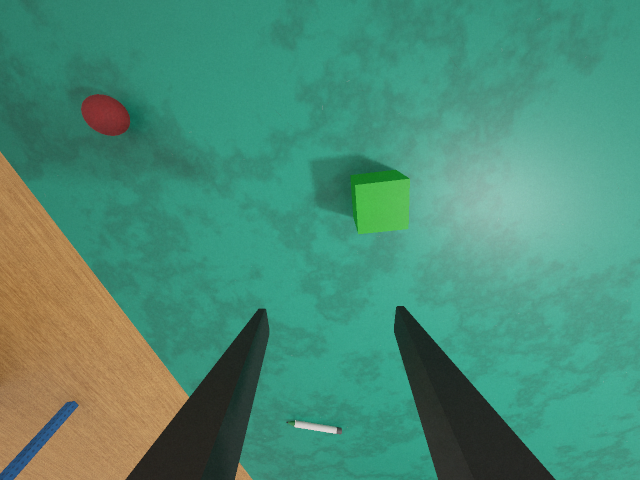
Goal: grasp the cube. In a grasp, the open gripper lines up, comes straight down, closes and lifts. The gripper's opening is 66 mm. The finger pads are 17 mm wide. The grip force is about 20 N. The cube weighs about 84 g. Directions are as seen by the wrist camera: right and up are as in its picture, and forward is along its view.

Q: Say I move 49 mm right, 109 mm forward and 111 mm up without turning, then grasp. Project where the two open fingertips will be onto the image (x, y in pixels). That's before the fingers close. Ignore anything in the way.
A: (342, 168) and (411, 165)

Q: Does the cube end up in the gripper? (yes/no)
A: yes

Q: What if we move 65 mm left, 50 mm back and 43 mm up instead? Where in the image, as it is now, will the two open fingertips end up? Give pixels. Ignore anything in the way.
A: (33, 237) and (235, 231)

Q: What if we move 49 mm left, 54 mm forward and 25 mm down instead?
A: (217, 329) and (305, 328)

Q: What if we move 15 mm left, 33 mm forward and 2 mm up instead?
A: (256, 300) and (356, 298)

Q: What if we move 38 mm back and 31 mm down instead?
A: (246, 436) and (426, 436)
